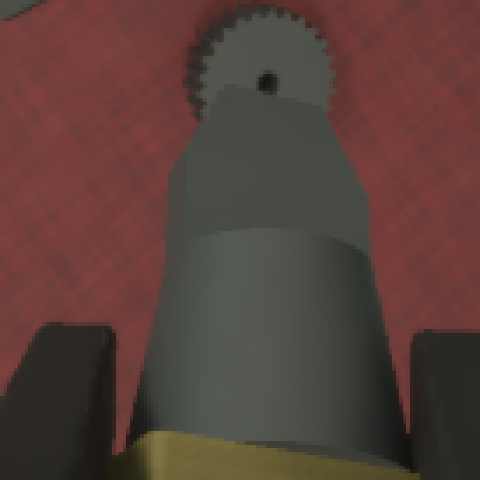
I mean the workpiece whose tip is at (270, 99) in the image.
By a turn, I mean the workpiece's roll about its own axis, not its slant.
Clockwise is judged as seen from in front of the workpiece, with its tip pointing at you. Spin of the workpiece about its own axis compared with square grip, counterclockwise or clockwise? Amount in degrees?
26.3 degrees counterclockwise
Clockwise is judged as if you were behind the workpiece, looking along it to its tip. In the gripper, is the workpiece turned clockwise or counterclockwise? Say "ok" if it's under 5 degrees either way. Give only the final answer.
Clockwise
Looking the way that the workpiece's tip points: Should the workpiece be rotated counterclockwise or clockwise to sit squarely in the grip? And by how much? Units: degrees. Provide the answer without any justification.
26.3 degrees counterclockwise
